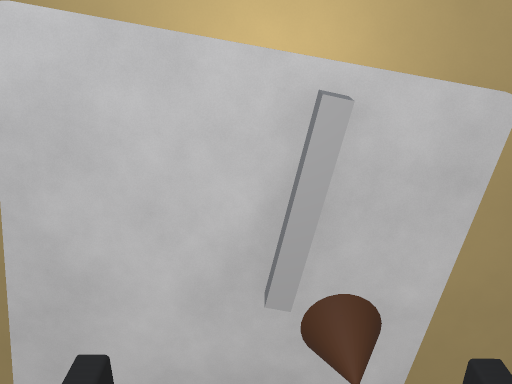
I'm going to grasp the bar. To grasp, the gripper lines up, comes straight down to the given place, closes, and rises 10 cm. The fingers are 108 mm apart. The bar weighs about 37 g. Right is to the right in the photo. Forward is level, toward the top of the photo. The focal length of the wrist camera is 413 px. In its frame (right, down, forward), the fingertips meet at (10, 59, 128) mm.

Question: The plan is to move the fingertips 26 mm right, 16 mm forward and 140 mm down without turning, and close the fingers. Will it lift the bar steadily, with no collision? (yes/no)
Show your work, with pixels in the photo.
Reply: Open fingertips: (226, 174) and (404, 176)
Their height above the table: 6 mm
Way in: clear.
The fingers overlap it by 10 mm from their tips.
Width at the pads: 21 mm
Once gripped, the pads press on it head-on.
Weight: about 37 g
Center of mass: (303, 209), 22 mm horizontally from the middle of where it's gripped
The pads can hold that.
Answer: yes

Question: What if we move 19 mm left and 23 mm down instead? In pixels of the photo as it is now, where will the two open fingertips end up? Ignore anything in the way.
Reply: (82, 326) and (379, 329)

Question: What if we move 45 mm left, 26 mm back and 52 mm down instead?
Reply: (57, 328) and (297, 331)

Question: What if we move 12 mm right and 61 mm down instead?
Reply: (183, 269) and (425, 271)

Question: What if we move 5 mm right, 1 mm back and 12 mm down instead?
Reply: (141, 352) and (462, 355)

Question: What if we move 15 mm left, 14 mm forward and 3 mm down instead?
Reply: (62, 337) and (417, 341)
